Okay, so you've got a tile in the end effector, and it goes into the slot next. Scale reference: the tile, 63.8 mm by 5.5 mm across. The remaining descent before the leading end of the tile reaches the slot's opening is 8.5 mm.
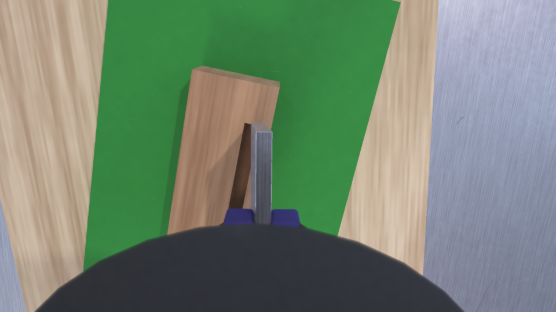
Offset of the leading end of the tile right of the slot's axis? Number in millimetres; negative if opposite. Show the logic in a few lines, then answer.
Leading end at [256, 190], slot at [239, 188]
Gap along the axis ≈ 8.5 mm
Pushed straight in, it lands at [257, 184]
Its miss has a component of 16.7 px right
Scale that way ≈ 2.05 px/mm
Offset = 16.7 / 2.05 = 8.1 mm
Answer: +8.1
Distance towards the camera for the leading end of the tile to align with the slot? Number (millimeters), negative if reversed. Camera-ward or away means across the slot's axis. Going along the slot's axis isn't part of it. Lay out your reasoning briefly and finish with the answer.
Leading end at [256, 190], slot at [239, 188]
Gap along the axis ≈ 8.5 mm
Pushed straight in, it lands at [257, 184]
Its miss has a component of 7.7 px closer to the camera
Scale that way ≈ 1.92 px/mm
Offset = 7.7 / 1.92 = 4.0 mm
Answer: -4.0
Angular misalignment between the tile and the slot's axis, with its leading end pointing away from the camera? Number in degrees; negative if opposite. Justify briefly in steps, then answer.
Leading end at [256, 190]
50 mm back along its center line: [262, 220]
If it were straight, that would be at [248, 239]
The difference has a component of 20.8 px closer to the camera
At about 2.57 px/mm, that's 20.8 / 2.57 = 8.1 mm
Its rear end leans asin(8.1 / 50) = 9° that way, so its leading end points farther from the camera
Answer: +9
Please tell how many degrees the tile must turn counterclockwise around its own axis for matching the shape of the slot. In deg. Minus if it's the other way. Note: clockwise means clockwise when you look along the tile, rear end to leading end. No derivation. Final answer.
-11
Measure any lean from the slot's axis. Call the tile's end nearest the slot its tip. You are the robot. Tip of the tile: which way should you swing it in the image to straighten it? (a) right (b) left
a
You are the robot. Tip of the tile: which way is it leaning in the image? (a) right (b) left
b
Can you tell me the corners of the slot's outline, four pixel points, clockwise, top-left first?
[244, 122], [259, 125], [234, 248], [221, 246]
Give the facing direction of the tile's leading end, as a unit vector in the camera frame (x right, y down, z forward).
[-0.09, -0.13, 0.99]
